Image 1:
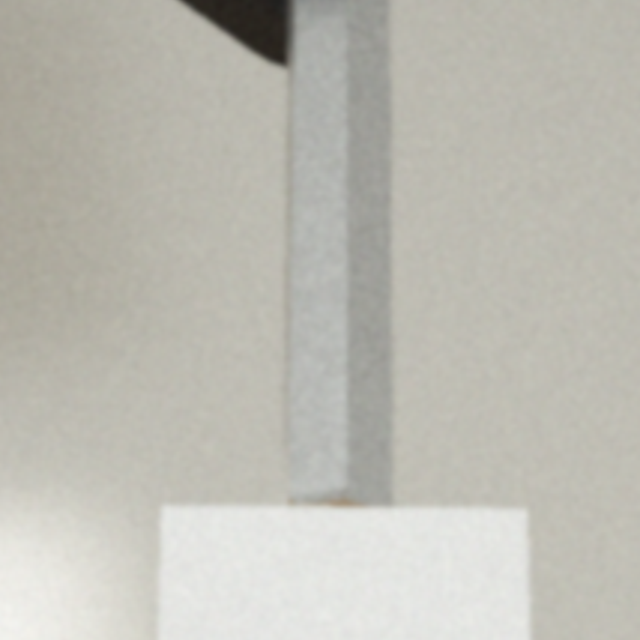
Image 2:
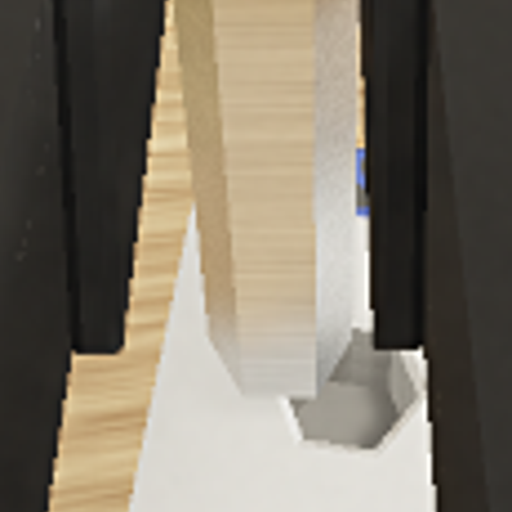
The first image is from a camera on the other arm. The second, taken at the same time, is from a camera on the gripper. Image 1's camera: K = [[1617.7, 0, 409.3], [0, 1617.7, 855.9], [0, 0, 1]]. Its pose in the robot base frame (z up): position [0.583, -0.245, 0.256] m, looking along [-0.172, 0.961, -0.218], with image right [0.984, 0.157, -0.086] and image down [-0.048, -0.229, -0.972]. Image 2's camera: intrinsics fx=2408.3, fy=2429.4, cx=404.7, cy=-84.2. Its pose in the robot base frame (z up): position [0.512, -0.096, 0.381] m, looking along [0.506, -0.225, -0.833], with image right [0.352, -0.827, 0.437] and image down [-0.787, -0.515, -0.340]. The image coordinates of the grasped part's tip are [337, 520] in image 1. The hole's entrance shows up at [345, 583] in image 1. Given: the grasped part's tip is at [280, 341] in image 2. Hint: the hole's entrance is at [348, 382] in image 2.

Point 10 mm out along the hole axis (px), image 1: [345, 444]
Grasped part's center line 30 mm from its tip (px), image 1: [338, 140]
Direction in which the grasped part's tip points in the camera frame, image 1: [0.01, 0.97, -0.23]
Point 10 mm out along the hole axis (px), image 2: [350, 316]
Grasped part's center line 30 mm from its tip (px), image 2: [270, 93]
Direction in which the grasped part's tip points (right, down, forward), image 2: [-0.03, 0.53, 0.85]
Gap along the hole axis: 6.3 mm
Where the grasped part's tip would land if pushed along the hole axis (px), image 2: [282, 382]
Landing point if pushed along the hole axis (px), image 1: [336, 606]
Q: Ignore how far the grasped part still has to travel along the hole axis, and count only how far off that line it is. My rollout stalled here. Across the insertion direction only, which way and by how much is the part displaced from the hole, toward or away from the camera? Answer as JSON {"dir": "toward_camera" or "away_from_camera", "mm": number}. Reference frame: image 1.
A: {"dir": "away_from_camera", "mm": 3.9}
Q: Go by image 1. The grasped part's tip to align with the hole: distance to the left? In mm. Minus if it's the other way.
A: -0.6
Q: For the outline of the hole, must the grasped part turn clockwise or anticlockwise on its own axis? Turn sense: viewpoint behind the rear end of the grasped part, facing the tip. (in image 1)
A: Clockwise
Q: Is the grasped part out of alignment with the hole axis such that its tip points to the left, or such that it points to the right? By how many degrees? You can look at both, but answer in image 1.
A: 0°
